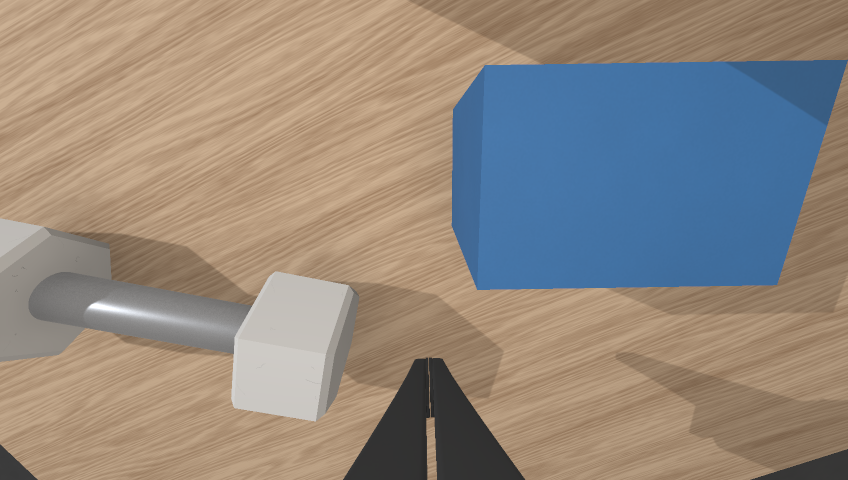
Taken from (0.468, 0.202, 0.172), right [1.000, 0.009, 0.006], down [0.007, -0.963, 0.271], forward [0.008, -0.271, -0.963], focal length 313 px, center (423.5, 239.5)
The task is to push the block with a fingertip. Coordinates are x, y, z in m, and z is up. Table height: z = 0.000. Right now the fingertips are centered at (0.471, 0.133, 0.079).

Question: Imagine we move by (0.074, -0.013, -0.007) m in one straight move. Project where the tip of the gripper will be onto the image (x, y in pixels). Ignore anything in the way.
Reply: (623, 379)

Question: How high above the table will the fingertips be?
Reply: 0.072 m

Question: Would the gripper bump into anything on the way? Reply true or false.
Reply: false
